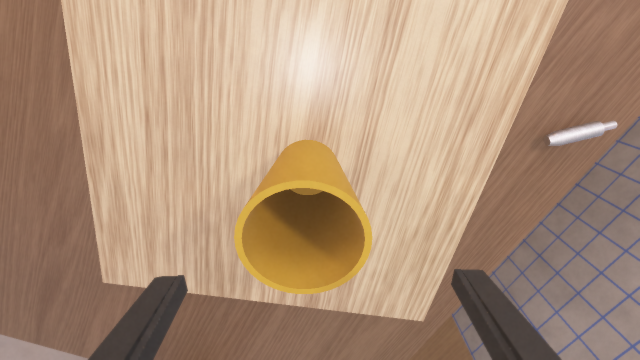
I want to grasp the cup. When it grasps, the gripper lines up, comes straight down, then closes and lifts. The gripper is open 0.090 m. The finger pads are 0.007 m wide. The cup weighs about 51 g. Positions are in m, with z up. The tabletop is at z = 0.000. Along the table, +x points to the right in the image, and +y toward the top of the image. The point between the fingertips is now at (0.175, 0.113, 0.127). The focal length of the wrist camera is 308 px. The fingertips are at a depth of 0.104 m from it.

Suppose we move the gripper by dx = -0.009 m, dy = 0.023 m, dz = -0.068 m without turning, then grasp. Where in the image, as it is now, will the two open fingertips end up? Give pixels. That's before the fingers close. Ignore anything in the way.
(211, 150) and (388, 146)

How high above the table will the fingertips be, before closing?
0.059 m

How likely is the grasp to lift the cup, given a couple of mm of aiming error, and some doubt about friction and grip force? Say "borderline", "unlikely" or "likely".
unlikely

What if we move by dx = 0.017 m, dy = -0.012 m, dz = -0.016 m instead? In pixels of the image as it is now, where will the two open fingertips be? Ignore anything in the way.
(248, 274) and (471, 269)

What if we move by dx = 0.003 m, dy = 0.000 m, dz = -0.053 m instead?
(233, 204) and (415, 201)

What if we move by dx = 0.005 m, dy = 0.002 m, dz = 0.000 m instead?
(201, 277) and (468, 271)
